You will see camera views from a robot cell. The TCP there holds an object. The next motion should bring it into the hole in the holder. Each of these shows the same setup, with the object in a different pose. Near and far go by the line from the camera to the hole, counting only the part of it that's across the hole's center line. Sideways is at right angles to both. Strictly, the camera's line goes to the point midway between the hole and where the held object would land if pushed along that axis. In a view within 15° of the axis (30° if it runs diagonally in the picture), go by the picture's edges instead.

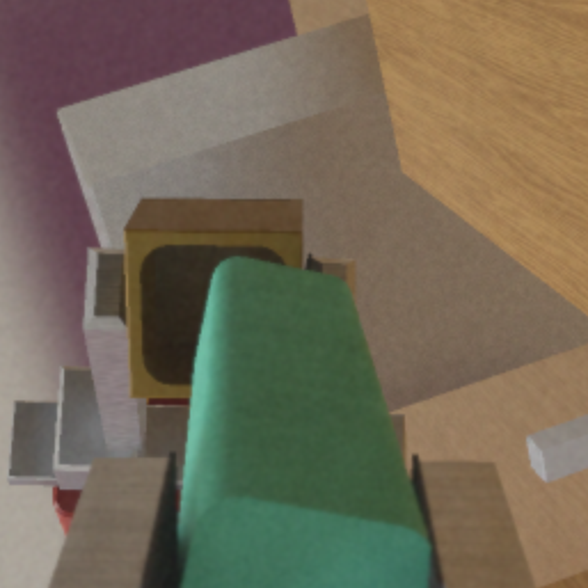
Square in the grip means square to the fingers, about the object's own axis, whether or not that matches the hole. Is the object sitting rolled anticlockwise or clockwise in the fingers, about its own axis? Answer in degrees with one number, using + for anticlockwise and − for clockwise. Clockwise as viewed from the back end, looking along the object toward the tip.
-12

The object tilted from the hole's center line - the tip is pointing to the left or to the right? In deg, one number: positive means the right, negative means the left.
-2

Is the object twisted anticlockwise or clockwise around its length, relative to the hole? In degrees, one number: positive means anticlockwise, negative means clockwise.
-12
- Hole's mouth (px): (214, 316)
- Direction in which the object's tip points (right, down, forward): [-0.04, -0.34, 0.94]
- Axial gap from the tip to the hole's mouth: 6 mm

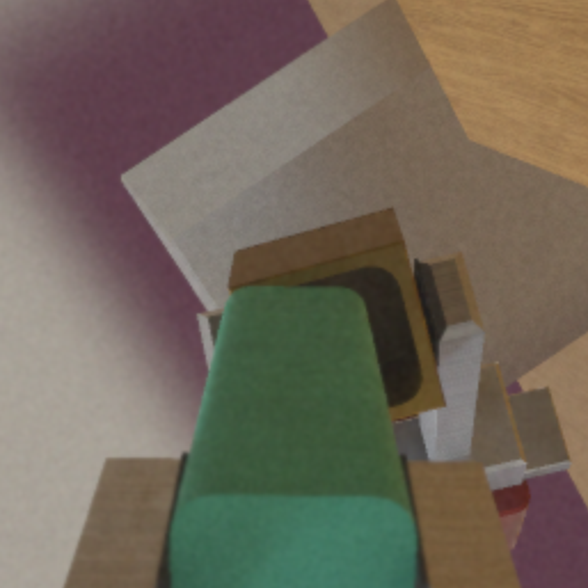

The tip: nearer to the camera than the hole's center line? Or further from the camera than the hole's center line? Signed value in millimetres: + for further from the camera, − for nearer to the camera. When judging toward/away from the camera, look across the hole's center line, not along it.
0

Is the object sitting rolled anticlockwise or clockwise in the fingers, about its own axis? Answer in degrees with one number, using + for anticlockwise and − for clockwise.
0

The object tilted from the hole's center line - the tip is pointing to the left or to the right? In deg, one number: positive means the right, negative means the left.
0

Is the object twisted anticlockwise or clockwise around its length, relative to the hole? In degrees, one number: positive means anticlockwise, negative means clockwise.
-16
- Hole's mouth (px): (338, 348)
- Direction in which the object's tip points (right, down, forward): [0.01, -0.29, 0.96]
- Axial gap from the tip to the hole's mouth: 1 mm

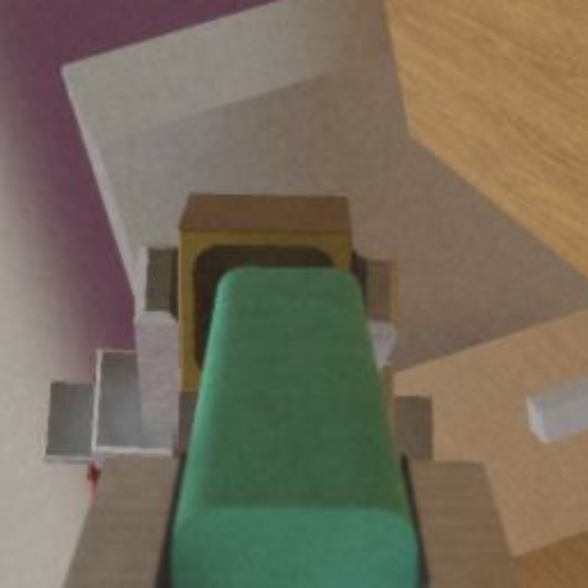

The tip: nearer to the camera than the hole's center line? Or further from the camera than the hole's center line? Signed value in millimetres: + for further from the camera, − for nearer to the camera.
-1

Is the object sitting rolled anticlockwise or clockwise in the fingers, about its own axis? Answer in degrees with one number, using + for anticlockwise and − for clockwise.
0

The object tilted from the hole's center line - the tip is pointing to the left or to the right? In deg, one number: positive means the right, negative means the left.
-1

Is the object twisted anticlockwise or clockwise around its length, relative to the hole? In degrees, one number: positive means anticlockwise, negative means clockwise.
1
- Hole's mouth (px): (264, 314)
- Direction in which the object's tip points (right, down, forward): [0.00, -0.33, 0.94]
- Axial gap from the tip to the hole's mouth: 12 mm

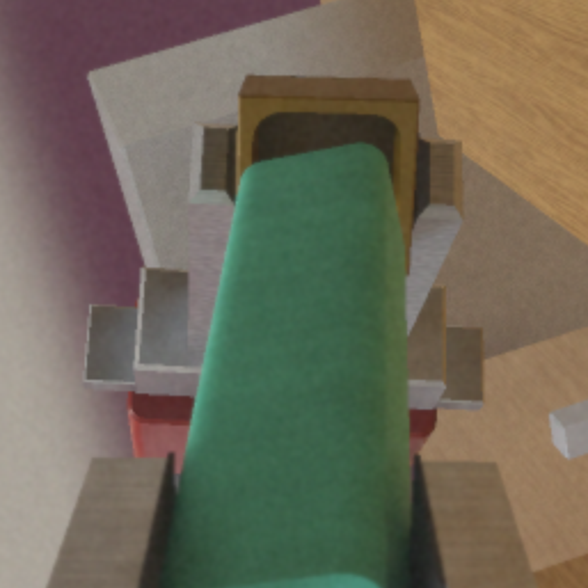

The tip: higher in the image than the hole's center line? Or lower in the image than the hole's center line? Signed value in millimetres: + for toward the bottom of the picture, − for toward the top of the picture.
2

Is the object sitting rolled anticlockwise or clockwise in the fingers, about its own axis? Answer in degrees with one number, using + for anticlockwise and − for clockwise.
14

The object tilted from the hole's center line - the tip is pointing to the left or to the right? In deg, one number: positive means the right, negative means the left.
2

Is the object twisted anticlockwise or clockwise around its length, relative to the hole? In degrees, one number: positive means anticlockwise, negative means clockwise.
14
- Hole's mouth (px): (325, 188)
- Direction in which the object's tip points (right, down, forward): [0.06, -0.58, 0.81]

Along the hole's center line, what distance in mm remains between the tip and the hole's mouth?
Can't tell exactly from nearly end-on: about 3 to 23 mm. A side view would settle it.

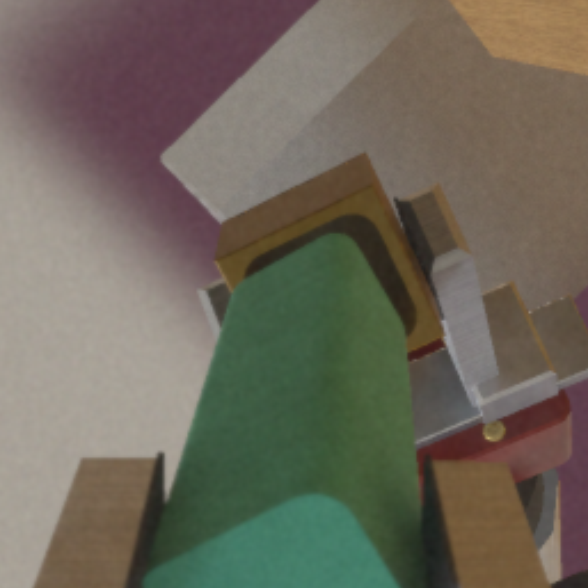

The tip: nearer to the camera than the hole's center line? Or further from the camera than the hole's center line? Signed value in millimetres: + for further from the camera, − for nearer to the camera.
0

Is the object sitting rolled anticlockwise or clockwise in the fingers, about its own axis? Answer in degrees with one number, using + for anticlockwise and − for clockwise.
31

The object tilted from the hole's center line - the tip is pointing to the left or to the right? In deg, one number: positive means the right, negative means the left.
3

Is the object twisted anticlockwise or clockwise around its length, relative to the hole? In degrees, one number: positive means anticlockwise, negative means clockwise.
4
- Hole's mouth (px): (331, 298)
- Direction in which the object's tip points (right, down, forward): [0.06, -0.37, 0.93]
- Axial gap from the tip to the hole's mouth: 9 mm

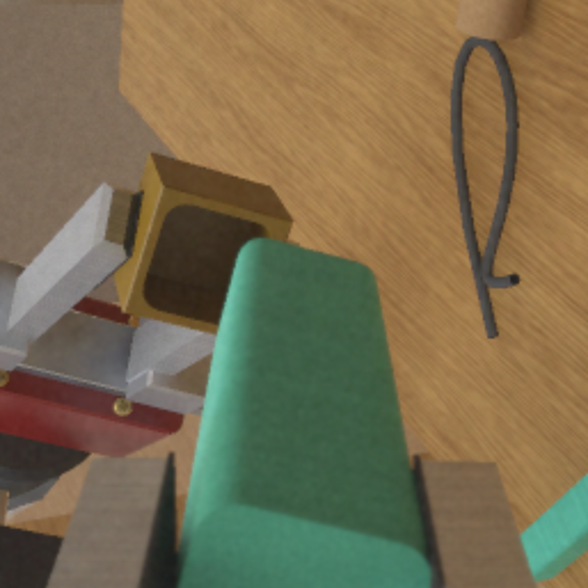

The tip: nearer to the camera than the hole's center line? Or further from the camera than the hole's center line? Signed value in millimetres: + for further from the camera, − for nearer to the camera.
-12

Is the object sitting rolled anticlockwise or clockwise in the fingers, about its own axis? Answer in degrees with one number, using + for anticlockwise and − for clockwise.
-15

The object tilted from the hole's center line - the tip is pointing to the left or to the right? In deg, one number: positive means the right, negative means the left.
9

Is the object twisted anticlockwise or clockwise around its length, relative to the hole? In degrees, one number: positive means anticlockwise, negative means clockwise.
4
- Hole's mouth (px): (208, 267)
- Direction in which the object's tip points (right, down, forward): [0.01, -0.38, 0.93]
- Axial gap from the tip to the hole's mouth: 63 mm

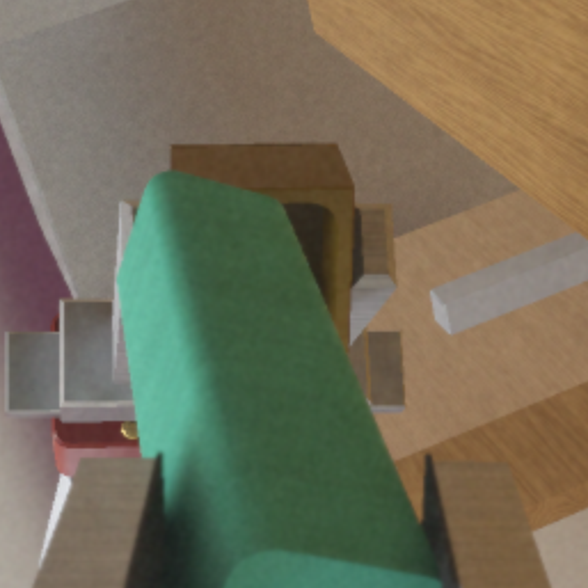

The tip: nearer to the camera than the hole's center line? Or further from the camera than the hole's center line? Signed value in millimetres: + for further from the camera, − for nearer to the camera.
-7

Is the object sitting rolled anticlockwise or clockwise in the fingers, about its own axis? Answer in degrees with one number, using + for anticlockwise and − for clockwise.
-20

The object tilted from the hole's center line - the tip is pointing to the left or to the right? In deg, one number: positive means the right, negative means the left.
-5

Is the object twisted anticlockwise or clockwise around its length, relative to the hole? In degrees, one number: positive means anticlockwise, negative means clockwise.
-19
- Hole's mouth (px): (263, 275)
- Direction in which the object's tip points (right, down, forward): [-0.17, -0.52, 0.84]
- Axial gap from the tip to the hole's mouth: 6 mm

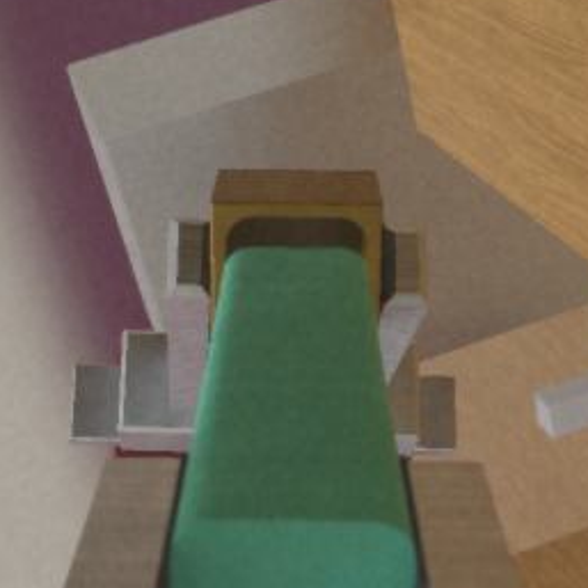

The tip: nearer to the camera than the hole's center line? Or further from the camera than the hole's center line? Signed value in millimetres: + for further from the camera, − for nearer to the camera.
0

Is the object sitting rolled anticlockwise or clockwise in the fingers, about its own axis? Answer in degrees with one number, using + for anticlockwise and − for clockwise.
0

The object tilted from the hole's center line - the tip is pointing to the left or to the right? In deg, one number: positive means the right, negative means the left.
0

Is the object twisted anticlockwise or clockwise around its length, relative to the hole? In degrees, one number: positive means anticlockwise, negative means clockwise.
0
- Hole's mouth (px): (295, 285)
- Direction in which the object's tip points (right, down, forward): [0.01, -0.38, 0.93]
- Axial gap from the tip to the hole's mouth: 15 mm
